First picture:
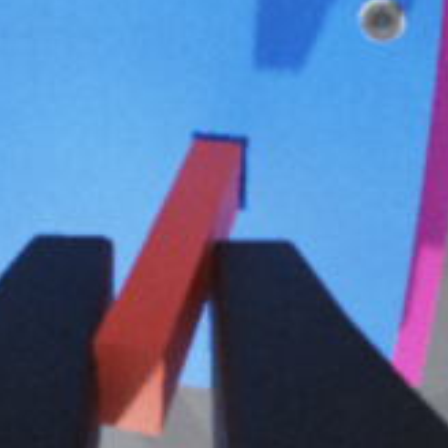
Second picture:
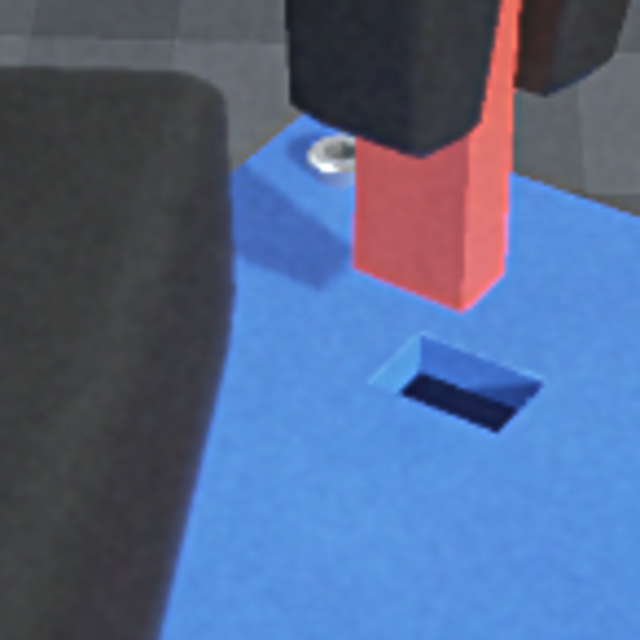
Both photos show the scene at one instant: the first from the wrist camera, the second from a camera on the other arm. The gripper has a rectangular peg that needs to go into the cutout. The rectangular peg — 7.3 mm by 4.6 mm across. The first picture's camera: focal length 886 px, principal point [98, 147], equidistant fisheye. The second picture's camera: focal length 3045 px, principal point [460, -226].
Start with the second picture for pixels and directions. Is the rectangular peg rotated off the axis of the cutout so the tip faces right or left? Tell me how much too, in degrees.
0 degrees
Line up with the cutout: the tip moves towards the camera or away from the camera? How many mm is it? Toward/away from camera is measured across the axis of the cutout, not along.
1.8 mm towards
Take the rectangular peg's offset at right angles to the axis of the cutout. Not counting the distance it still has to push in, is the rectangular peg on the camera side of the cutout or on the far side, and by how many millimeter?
On the far side, 1.8 mm.
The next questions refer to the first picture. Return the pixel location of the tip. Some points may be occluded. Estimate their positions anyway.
[215, 177]
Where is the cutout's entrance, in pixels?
[219, 171]
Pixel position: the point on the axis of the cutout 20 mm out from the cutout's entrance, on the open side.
[178, 279]
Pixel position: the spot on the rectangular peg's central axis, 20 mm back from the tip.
[165, 299]
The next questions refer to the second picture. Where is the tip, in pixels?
[428, 271]
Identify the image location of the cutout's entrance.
[458, 380]
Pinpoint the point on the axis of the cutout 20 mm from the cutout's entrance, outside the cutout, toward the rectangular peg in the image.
[470, 77]
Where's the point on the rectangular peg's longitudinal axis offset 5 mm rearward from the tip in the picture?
[431, 197]
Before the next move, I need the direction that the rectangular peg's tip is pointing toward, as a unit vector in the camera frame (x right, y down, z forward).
[-0.04, 0.90, 0.44]
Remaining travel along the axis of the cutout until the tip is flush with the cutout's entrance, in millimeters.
6.2 mm
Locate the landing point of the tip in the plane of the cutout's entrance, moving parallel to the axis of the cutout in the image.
[425, 360]
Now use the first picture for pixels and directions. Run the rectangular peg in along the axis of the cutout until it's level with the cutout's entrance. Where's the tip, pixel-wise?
[226, 149]
